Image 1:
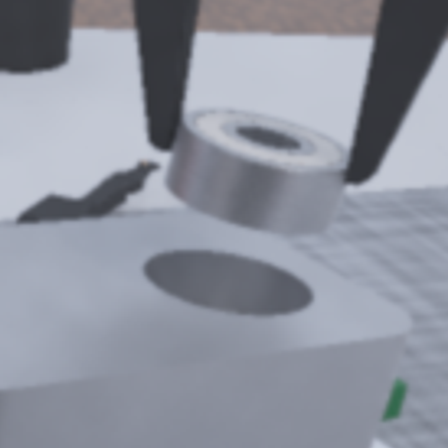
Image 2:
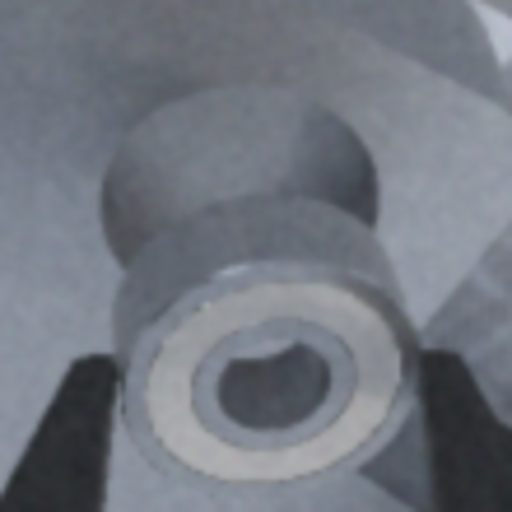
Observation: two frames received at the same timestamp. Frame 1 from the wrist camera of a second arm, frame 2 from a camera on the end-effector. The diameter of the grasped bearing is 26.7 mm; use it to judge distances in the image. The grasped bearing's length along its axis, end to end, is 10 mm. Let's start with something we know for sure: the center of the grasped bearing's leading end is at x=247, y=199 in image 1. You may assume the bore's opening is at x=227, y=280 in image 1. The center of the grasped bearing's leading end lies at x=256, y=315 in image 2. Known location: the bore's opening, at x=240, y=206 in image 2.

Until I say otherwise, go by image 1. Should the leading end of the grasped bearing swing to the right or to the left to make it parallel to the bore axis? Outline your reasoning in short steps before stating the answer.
Leading end at x=247, y=199
10 mm back along its center line: x=268, y=138
If it were straight, that would be at x=262, y=136
The difference has a component of 6.0 px to the right
At about 6.8 px/mm, that's 6.0 / 6.8 = 0.9 mm
Its rear end leans asin(0.9 / 10) = 5° that way, so its leading end points to the left
Final answer: right

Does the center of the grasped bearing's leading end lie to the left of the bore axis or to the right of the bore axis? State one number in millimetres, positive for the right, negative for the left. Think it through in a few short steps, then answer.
Leading end at x=247, y=199, bore at x=227, y=280
Gap along the axis ≈ 14.7 mm
Pushed straight in, it lands at x=226, y=285
Its miss has a component of 0.0 px to the right
Scale that way ≈ 6.32 px/mm
Offset = 0.0 / 6.32 = 0.0 mm
Final answer: 0.0

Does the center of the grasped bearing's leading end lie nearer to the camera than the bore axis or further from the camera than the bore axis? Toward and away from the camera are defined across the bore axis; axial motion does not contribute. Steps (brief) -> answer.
Image 1: leading end at x=247, y=199, bore at x=227, y=280
Image 2: leading end at x=256, y=315, bore at x=240, y=206
Let g be the gap along the axis, d the offset away from image 1's camera, and s the offset to the right in image 1
s ≈ 0.0 mm
In image 1 it looks 13.1 mm out along the axis: 0.94 g + 0.35 d = 13.1
In image 2 it looks 10.0 mm out along the axis: 0.57 g - 0.81 d - 0.16 s = 10.0
Solving: g = 14.7 mm, d = -2.0 mm
Final answer: nearer
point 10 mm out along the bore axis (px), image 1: x=241, y=223
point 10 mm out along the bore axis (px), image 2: x=246, y=267
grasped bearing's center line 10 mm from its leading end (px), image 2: x=274, y=385
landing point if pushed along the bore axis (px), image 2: x=246, y=223

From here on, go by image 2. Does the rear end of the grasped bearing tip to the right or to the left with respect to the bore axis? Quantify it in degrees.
right, 5 degrees
